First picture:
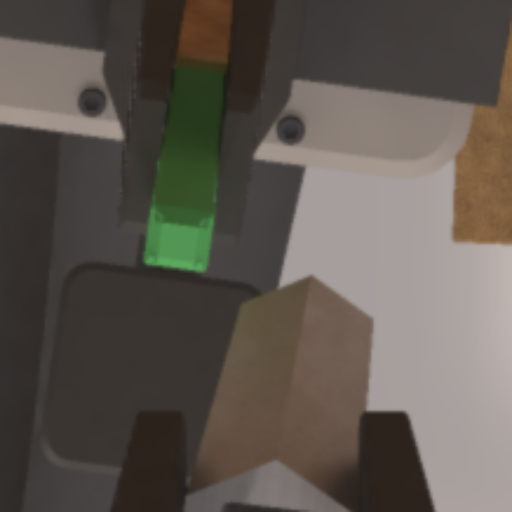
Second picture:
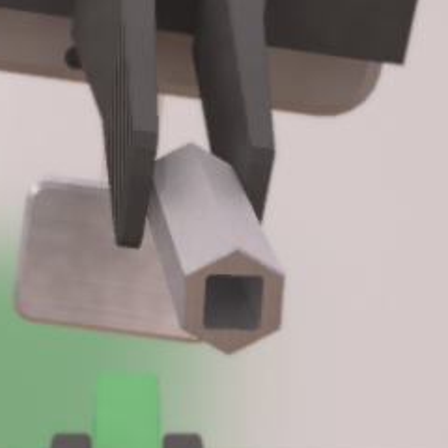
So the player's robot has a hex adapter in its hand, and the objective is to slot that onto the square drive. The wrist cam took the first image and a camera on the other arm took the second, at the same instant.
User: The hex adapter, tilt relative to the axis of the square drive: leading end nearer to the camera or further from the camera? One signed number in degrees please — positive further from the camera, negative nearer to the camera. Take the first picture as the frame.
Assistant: +4.0
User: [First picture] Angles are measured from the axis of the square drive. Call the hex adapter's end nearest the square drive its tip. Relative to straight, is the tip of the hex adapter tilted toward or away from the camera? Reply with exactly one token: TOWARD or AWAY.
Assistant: AWAY
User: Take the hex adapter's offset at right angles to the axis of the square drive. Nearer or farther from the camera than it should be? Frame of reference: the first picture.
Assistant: farther
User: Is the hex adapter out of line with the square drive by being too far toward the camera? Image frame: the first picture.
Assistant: No
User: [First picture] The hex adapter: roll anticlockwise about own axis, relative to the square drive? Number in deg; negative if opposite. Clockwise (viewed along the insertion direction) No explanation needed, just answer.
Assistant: +2.9
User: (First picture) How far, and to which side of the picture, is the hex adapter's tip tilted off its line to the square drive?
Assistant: 4.4° to the right
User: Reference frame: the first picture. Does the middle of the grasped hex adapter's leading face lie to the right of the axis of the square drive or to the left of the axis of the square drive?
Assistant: right
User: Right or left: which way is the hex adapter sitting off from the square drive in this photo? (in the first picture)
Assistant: right
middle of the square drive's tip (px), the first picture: (178, 242)
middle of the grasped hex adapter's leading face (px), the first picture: (304, 346)
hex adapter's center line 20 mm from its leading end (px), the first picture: (289, 426)
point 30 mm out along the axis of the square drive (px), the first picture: (163, 362)
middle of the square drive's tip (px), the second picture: (126, 395)
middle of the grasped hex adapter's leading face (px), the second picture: (233, 302)
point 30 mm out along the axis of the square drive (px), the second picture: (126, 275)
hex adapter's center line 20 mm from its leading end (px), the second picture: (210, 244)
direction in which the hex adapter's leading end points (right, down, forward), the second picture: [0.08, 0.32, -0.94]
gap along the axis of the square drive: 22.9 mm
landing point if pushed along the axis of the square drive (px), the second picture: (246, 397)
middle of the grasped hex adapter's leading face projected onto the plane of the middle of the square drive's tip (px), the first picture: (300, 257)
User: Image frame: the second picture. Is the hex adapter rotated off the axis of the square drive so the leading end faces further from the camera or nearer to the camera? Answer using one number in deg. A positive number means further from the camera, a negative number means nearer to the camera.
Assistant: -3.2
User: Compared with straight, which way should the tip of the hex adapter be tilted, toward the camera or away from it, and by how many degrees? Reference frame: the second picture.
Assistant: Away from the camera, 3.2°
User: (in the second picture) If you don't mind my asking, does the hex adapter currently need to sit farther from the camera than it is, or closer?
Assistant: closer
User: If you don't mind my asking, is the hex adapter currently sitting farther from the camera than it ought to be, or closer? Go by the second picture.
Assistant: farther
